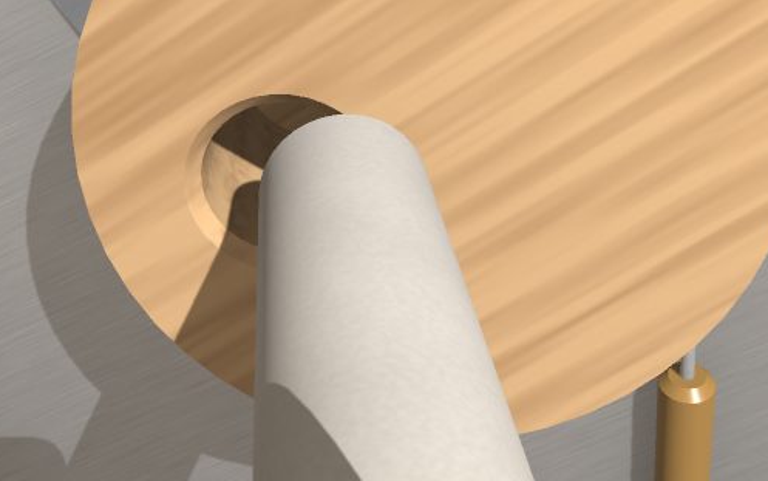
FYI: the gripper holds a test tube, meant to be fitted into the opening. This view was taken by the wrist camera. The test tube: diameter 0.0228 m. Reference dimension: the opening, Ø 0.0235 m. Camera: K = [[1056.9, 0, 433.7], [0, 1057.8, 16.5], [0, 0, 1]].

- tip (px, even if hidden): (343, 190)
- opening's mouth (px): (283, 185)
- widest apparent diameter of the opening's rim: 171 px
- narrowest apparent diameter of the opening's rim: 150 px
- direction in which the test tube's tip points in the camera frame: [-0.15, -0.26, 0.95]
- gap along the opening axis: 1.8 mm
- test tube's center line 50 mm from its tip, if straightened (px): (303, 457)
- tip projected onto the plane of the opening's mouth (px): (344, 184)
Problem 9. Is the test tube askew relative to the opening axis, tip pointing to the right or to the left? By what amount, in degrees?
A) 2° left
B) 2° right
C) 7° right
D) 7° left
D
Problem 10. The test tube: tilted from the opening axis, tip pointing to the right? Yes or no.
no
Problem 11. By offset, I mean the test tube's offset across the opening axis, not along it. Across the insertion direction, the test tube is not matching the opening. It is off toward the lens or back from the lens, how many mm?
Toward the lens, 2.0 mm.
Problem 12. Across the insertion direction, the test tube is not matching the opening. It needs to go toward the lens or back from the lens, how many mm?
Back from the lens, 2.0 mm.
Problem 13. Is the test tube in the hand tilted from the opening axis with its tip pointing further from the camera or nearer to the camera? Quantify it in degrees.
further, 6°
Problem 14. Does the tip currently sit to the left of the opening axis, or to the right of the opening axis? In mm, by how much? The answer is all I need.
right, 8.2 mm
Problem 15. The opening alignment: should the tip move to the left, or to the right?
left
